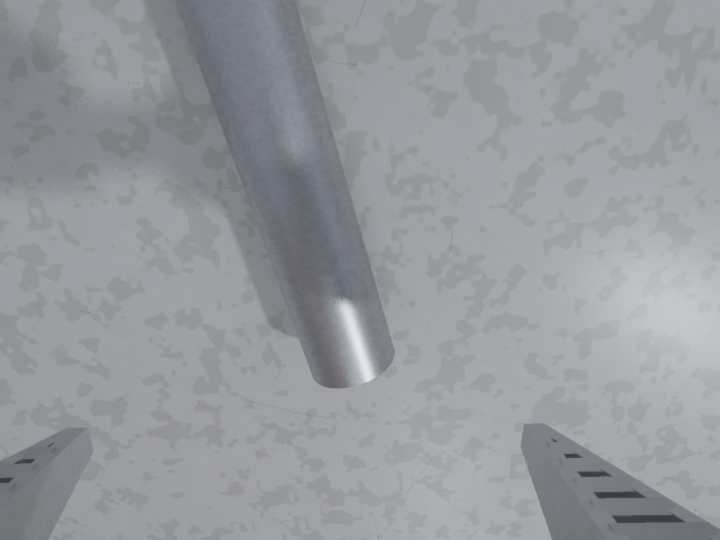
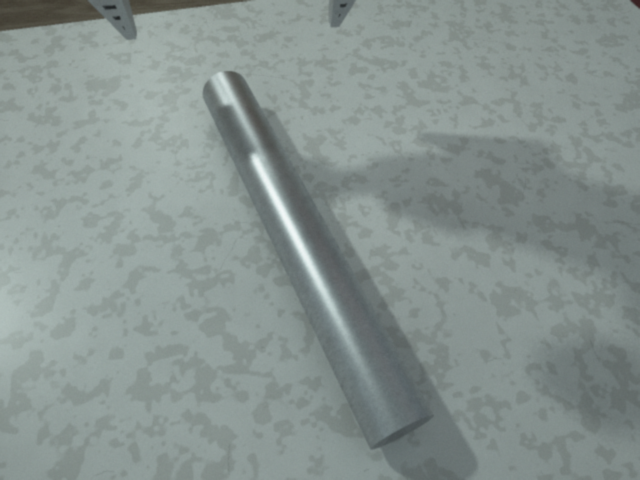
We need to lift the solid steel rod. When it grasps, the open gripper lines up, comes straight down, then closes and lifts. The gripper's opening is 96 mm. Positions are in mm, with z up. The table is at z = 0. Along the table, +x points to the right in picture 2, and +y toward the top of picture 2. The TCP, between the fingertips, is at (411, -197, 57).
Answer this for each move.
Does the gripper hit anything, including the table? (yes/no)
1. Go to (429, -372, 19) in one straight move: yes
